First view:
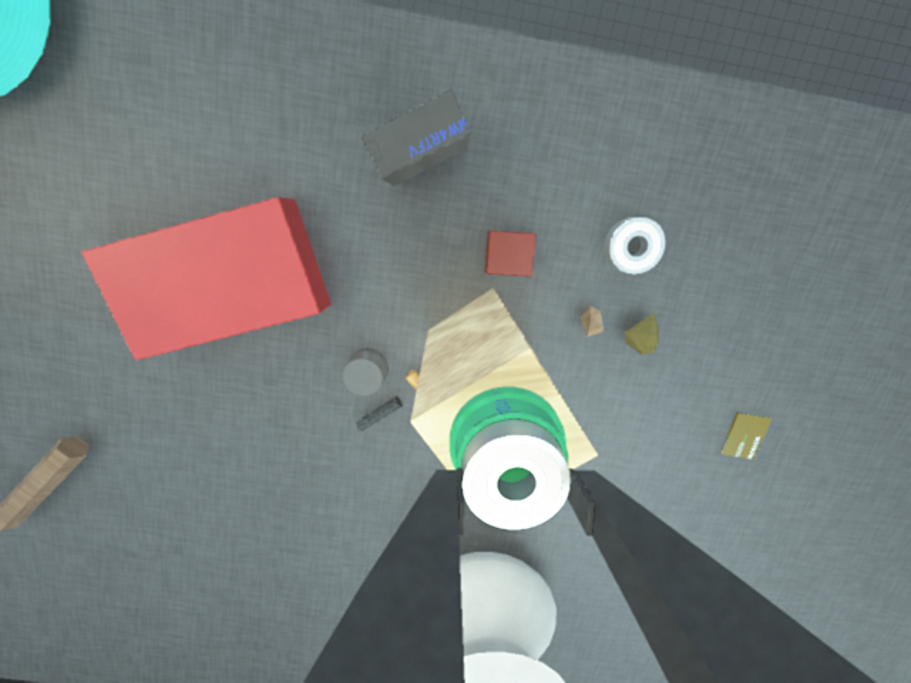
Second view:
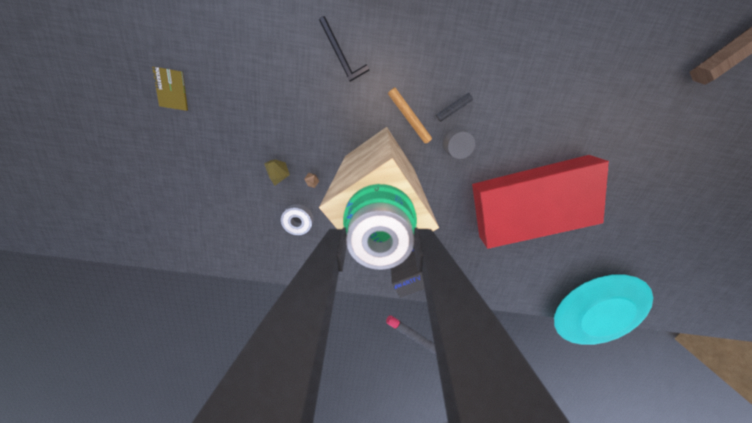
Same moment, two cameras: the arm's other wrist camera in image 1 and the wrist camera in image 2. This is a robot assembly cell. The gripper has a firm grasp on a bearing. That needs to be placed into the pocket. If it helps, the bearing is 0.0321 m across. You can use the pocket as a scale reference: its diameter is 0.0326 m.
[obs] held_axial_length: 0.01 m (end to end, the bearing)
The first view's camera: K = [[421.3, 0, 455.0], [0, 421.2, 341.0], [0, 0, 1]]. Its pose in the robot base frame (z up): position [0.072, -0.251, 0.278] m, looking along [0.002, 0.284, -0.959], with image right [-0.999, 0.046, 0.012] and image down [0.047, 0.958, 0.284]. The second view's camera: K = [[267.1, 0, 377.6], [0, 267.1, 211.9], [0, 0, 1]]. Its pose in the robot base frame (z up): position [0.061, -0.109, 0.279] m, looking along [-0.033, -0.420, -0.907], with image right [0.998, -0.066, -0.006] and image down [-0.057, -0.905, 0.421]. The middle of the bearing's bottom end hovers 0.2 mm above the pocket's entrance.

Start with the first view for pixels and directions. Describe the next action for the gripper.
It's lined up and straight, so guide it straight in.
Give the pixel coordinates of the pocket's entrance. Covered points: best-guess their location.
(512, 464)
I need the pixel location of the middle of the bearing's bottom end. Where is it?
(512, 465)
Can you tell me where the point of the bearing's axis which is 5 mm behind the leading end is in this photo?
(514, 474)
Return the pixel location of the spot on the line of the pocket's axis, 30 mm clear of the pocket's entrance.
(529, 532)
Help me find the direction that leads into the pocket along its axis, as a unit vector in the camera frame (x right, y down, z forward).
[-0.01, -0.28, 0.96]
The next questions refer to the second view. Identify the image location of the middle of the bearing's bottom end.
(380, 232)
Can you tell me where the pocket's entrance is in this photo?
(379, 232)
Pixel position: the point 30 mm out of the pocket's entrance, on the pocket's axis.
(380, 268)
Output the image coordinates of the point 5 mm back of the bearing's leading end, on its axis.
(380, 237)
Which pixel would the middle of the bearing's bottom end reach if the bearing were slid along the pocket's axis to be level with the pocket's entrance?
(380, 231)
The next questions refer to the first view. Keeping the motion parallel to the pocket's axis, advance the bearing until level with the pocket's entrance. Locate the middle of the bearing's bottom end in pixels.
(512, 465)
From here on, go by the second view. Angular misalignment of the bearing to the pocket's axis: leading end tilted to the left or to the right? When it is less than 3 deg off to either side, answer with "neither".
neither
